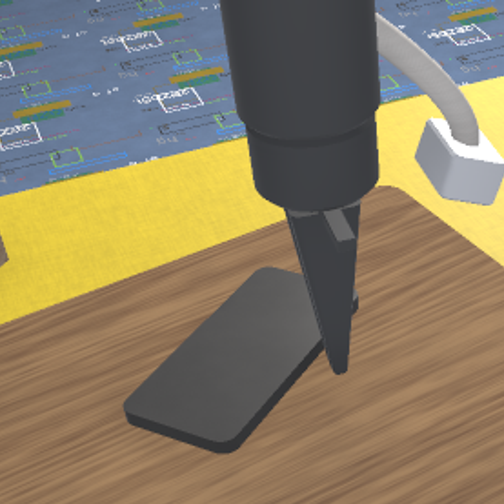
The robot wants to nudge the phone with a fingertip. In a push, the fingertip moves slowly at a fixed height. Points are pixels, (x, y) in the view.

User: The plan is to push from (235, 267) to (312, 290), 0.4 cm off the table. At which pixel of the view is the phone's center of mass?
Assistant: (247, 352)

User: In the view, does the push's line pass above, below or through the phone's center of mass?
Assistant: Above it

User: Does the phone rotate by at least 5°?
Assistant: Yes.
